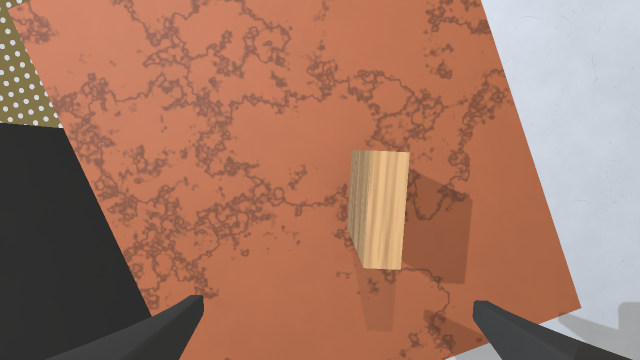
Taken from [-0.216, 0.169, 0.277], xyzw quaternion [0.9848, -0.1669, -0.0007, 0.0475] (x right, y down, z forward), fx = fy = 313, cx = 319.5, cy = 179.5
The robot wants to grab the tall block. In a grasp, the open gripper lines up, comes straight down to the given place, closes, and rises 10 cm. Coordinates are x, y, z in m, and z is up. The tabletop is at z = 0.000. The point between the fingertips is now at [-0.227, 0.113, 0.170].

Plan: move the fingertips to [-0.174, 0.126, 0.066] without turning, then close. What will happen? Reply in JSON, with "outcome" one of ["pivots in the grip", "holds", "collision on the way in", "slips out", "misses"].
{"outcome": "holds"}

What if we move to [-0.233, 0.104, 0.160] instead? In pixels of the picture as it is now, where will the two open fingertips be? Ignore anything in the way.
[207, 318] and [452, 322]

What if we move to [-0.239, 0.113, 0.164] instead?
[178, 307] and [434, 312]
